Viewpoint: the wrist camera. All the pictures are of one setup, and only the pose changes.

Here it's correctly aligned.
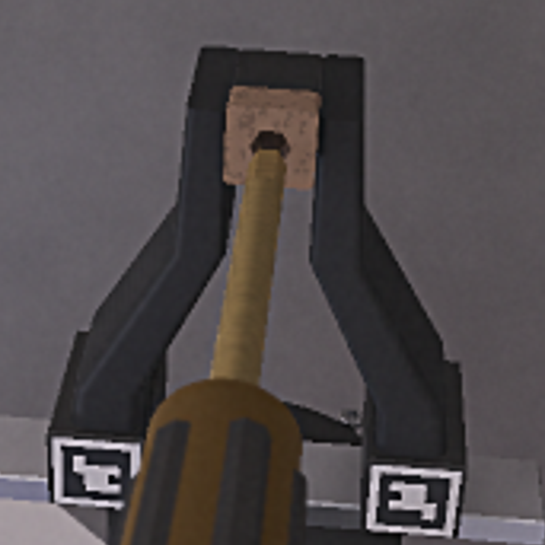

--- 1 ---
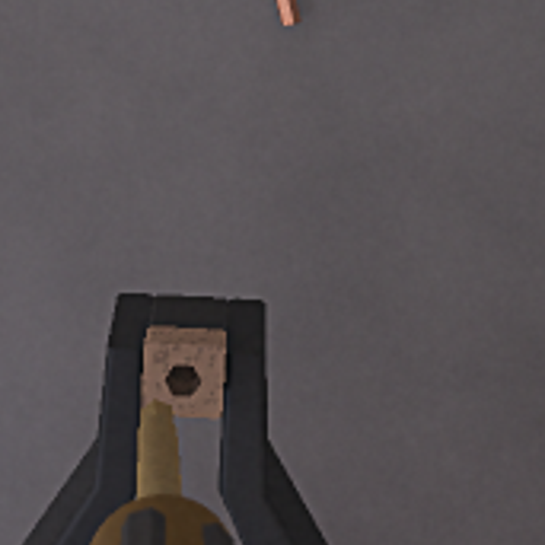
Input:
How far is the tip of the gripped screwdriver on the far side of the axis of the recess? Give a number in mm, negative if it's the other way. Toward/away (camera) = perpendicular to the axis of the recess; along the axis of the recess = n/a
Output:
-4.3
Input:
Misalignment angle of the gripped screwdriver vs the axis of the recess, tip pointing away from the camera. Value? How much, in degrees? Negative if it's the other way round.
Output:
11
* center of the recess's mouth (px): (183, 380)
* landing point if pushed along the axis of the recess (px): (167, 353)
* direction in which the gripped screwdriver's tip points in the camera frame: [-0.08, 0.01, 1.00]
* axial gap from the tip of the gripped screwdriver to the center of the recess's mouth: 24.5 mm

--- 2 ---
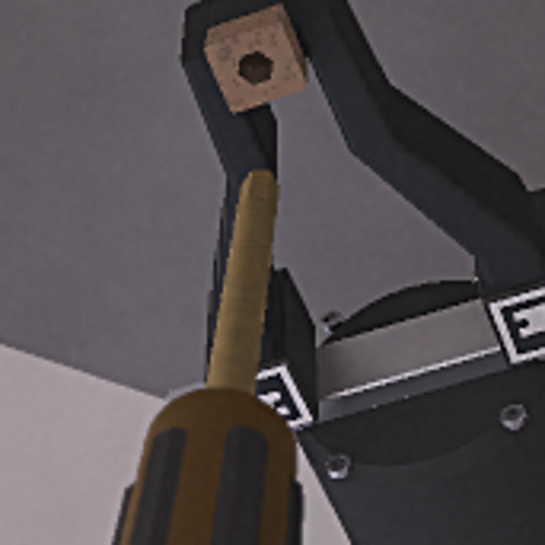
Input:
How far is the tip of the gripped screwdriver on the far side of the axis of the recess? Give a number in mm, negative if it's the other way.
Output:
5.0
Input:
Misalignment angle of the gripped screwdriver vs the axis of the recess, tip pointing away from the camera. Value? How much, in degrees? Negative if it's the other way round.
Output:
4
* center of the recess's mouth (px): (255, 68)
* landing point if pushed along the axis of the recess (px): (270, 98)
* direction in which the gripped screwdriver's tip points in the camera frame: [0.06, -0.32, 0.95]
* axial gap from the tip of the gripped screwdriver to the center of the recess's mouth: 29.4 mm

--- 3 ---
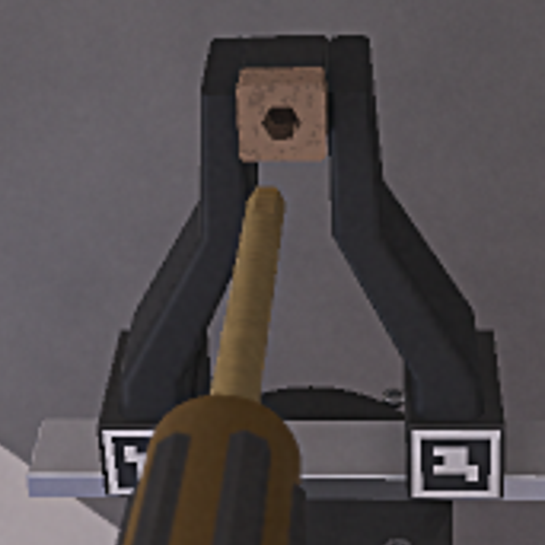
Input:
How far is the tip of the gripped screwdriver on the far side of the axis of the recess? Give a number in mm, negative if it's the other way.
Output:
5.8
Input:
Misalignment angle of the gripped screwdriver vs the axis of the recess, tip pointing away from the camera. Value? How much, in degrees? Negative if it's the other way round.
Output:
2
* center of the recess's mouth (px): (281, 123)
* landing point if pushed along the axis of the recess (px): (273, 157)
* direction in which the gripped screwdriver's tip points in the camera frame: [0.07, -0.30, 0.95]
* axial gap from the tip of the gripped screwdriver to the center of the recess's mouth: 15.9 mm

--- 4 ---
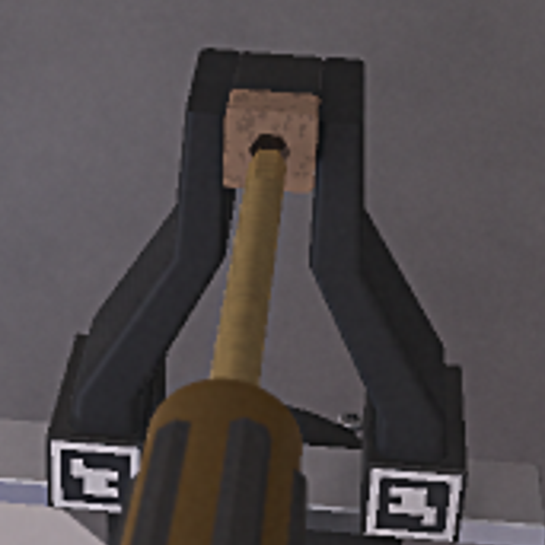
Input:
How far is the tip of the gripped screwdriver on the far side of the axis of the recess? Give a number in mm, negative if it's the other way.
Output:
-0.1
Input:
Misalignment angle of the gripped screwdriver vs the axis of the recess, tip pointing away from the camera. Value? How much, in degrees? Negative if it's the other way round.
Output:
0
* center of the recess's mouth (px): (269, 151)
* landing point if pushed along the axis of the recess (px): (270, 150)
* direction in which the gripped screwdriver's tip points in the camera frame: [0.07, -0.35, 0.93]
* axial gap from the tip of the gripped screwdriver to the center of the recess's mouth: 4.3 mm

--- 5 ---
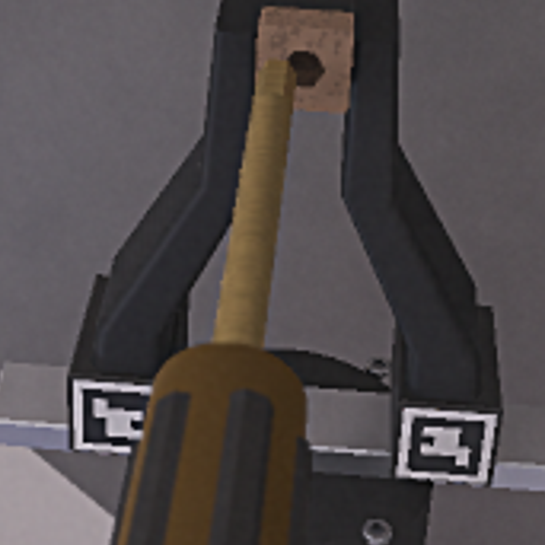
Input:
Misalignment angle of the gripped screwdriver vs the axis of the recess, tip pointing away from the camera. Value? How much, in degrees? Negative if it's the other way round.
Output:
-8
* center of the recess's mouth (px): (303, 69)
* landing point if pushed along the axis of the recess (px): (278, 66)
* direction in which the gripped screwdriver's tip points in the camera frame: [0.08, -0.48, 0.88]
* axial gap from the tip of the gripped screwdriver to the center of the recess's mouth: 2.7 mm
